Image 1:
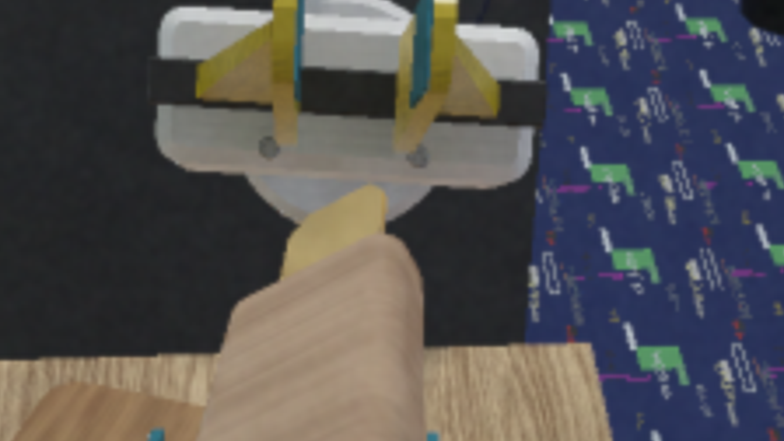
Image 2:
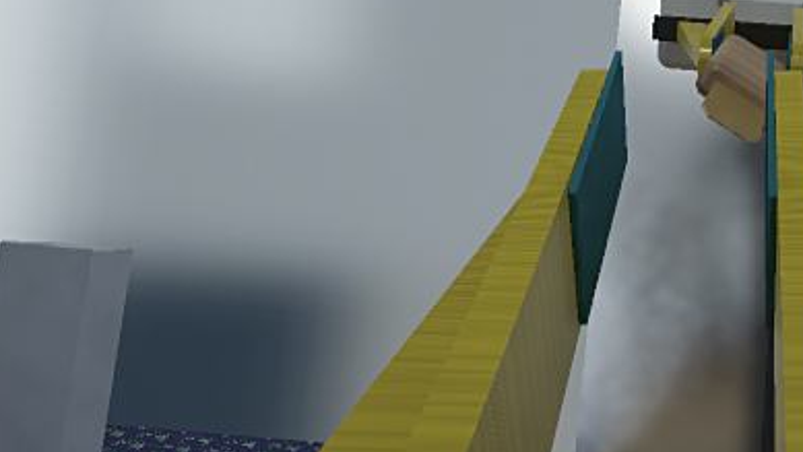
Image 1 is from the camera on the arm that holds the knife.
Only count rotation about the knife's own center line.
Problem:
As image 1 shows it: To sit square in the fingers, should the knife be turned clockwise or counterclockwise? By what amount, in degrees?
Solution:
clockwise, 28 deg
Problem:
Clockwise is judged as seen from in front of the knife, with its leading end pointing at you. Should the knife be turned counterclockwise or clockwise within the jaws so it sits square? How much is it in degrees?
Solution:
counterclockwise, 28 deg
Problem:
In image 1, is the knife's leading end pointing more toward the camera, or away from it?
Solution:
away
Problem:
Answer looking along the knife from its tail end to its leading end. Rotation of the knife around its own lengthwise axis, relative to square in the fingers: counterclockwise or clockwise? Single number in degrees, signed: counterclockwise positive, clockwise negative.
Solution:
+28
